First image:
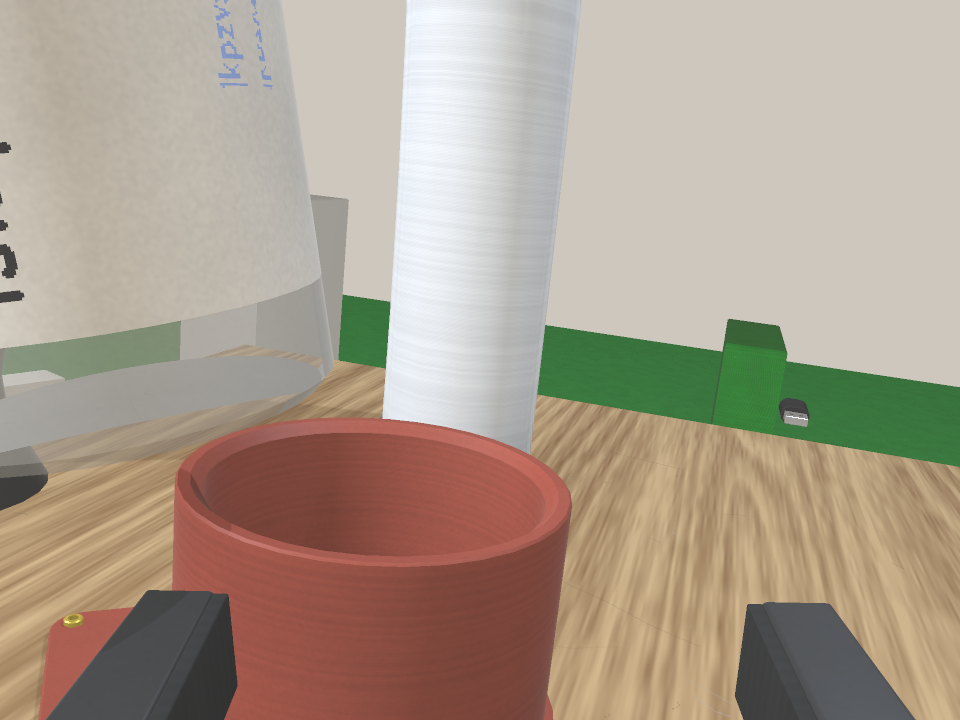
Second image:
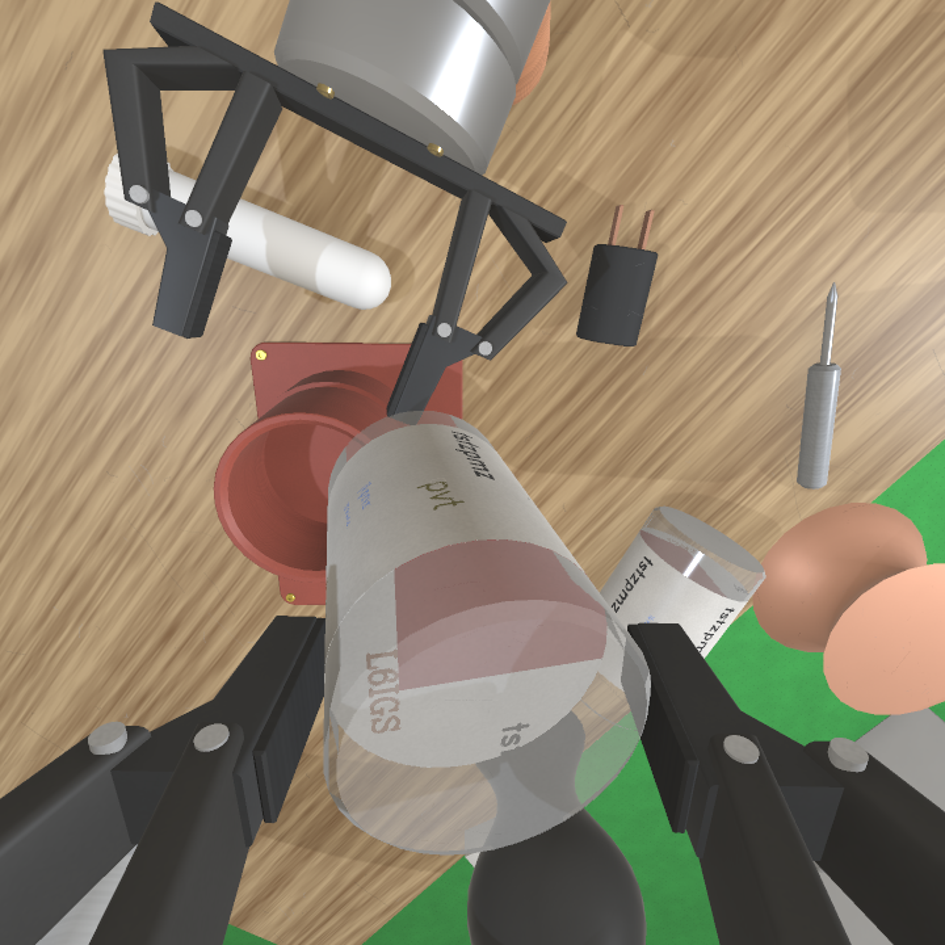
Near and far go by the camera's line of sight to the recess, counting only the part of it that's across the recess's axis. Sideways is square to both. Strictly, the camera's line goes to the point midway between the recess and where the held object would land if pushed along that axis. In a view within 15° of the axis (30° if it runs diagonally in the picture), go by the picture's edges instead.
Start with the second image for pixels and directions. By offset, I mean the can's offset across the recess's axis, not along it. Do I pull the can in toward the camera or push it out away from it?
Push it out away from the camera, 26 mm.
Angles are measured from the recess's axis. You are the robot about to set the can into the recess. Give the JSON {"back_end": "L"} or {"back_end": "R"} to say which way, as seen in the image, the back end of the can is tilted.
{"back_end": "R"}
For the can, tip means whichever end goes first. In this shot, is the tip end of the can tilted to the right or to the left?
It's tilted to the left.
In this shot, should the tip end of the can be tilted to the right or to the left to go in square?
It should be tilted to the right.
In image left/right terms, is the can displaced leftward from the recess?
No
